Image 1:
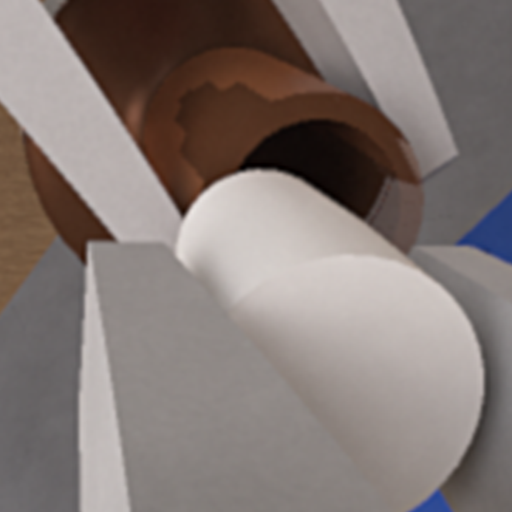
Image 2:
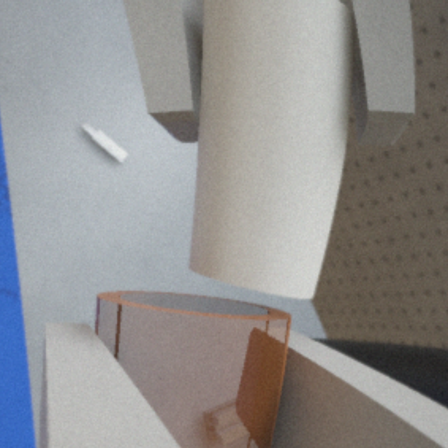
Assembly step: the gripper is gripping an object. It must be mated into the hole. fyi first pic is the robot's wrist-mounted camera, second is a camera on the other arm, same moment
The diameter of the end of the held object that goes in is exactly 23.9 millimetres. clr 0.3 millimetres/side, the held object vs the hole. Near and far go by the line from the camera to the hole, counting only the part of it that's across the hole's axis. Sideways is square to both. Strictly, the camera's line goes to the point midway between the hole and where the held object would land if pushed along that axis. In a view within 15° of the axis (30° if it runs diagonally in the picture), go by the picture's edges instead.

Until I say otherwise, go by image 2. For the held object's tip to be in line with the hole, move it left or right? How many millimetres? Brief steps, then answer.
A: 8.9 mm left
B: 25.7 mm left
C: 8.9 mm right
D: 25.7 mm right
Tip at (250, 281), hole at (194, 302)
Gap along the axis ≈ 4.2 mm
Pushed straight in, it lands at (248, 307)
Its miss has a component of 54.0 px right
Scale that way ≈ 6.09 px/mm
Offset = 54.0 / 6.09 = 8.9 mm
So: A
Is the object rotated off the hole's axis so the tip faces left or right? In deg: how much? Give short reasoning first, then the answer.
Tip at (250, 281)
30 mm back along its center line: (275, 97)
If it were straight, that would be at (255, 97)
The difference has a component of 19.4 px right
At about 6.06 px/mm, that's 19.4 / 6.06 = 3.2 mm
Its tail end leans asin(3.2 / 30) = 6° that way, so its tip points left
So: 6° left
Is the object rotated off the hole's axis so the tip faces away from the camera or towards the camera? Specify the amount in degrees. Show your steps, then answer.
If it were straight, the object would be seen about 87° from end-on
It's seen about 84° from end-on
Its tail end leans 87 - 84 = 3° towards the camera, so its tip points away from the camera
So: 3° away
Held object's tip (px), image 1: (259, 253)
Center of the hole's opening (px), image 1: (315, 211)
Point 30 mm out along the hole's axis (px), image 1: (405, 297)
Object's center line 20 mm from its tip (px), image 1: (288, 305)
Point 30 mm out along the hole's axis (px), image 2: (201, 114)
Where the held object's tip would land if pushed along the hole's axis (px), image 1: (251, 242)
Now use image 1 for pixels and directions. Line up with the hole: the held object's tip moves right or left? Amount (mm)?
8.3 mm right
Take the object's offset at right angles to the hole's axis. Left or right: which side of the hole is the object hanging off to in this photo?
left
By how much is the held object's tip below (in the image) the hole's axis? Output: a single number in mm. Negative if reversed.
4.5
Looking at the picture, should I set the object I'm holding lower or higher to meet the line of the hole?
higher
